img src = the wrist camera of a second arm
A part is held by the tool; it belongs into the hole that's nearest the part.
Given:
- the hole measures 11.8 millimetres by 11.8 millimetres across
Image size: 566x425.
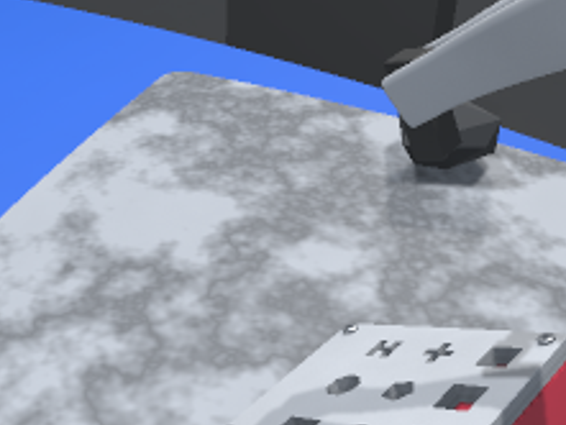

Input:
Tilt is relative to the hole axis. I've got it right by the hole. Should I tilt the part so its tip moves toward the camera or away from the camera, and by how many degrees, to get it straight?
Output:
Tip toward the camera, 8°
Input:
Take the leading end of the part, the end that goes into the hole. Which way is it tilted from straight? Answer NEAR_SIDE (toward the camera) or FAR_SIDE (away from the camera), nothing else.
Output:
FAR_SIDE
